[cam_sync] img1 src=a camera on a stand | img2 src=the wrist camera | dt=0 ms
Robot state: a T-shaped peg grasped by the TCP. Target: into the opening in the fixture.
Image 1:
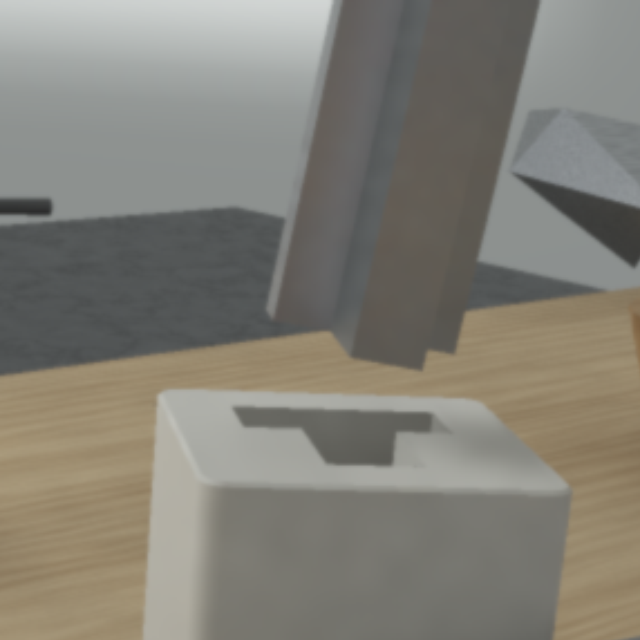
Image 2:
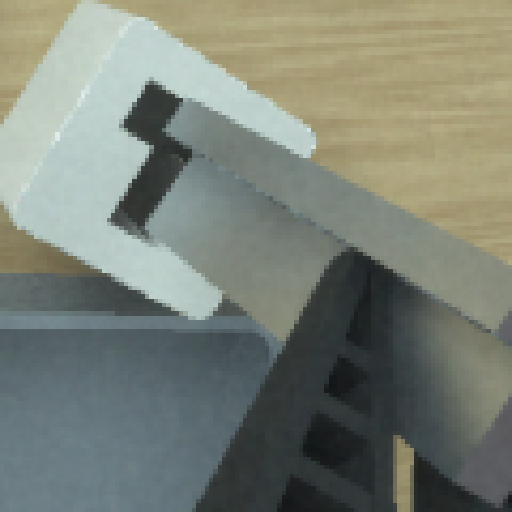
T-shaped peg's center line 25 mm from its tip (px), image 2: [277, 237]
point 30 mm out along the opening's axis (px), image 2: [232, 224]
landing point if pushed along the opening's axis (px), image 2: [182, 173]
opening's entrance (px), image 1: [353, 436]
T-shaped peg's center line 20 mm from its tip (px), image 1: [417, 139]
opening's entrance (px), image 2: [172, 176]
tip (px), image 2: [198, 185]

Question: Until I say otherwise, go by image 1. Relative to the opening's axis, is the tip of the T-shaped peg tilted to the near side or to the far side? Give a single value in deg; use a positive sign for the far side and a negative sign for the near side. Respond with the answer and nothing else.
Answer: -3

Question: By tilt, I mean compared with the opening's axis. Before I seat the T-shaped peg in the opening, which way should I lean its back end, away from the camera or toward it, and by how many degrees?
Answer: Toward the camera, by 3 degrees.
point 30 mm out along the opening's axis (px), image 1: [382, 125]
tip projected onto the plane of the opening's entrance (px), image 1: [361, 433]

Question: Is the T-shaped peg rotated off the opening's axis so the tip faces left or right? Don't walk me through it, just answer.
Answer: left

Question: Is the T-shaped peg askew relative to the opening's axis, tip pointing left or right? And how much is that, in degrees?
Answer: left, 7°
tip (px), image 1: [370, 344]

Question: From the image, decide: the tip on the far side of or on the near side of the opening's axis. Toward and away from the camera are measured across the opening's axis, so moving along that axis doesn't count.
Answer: far side

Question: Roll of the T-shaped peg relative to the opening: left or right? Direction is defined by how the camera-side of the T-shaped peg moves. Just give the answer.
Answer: left

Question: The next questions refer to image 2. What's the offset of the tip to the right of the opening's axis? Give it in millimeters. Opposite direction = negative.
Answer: +1.6

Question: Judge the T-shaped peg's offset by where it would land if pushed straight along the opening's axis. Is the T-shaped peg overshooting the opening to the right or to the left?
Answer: right

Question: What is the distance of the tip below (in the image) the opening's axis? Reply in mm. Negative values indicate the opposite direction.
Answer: -0.4
